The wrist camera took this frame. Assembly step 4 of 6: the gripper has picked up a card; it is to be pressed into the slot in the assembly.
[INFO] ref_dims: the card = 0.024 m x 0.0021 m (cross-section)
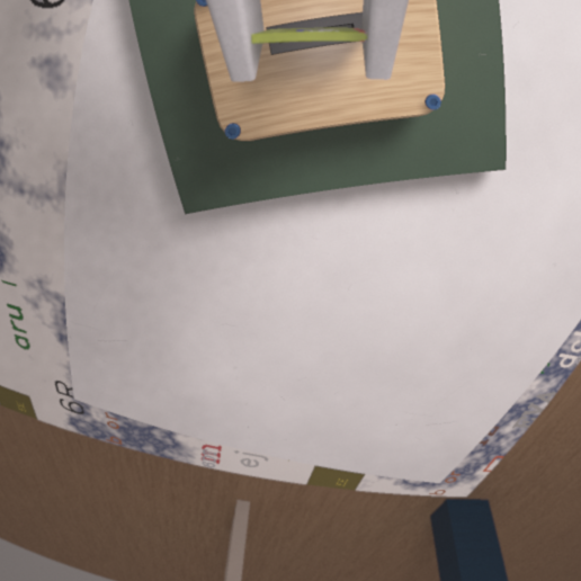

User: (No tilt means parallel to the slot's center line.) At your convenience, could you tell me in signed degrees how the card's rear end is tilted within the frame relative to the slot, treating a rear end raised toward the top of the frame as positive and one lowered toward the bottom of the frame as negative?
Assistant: -3.0°
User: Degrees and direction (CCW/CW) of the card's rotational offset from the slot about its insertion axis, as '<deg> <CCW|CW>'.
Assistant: 8.6 CW
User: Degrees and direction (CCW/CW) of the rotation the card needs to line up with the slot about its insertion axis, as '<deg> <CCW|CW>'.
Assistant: 8.6 CCW
